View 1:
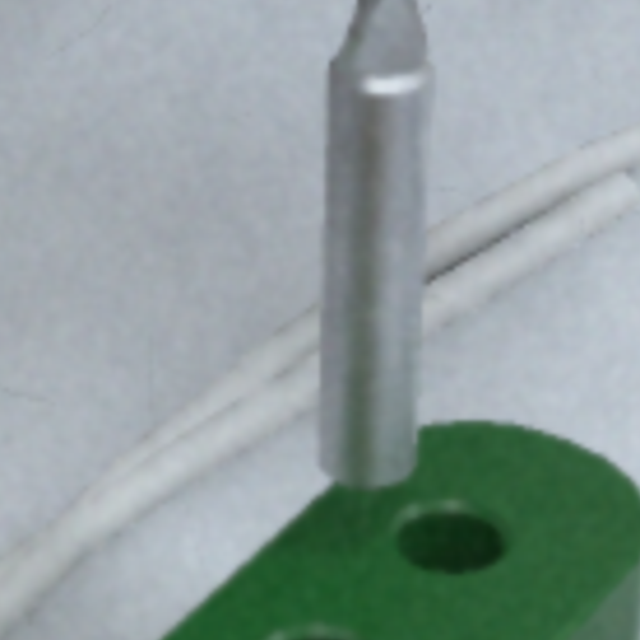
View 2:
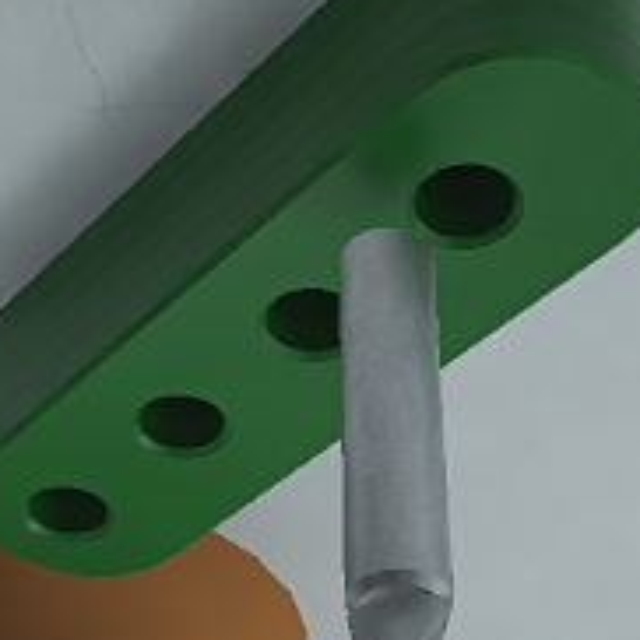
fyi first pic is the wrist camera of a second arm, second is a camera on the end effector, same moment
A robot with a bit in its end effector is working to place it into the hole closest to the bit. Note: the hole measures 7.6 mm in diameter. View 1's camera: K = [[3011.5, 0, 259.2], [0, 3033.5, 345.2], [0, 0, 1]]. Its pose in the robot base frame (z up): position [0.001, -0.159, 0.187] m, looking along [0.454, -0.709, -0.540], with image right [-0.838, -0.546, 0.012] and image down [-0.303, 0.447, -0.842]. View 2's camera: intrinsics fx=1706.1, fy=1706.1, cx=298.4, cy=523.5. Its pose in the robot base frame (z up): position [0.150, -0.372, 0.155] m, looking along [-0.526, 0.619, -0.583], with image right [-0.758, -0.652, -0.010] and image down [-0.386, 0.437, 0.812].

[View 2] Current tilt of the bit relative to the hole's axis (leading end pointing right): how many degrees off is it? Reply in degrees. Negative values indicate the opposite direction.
0
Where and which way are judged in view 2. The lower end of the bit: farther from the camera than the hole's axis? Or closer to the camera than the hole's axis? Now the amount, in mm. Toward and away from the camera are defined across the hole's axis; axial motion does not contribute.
closer, 1.2 mm
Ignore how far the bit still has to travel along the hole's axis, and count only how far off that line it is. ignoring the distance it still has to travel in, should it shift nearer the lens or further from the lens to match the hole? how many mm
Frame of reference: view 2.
further from the lens, 1.2 mm
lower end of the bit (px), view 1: (365, 468)
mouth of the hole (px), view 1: (449, 535)
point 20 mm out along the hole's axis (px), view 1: (463, 292)
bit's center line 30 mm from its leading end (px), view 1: (380, 75)
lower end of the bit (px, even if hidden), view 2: (385, 256)
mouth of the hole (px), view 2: (464, 207)
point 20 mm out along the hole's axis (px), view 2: (478, 414)
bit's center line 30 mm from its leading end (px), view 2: (399, 594)
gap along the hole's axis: 5.8 mm
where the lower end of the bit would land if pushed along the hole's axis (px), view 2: (384, 200)
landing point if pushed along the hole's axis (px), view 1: (363, 535)
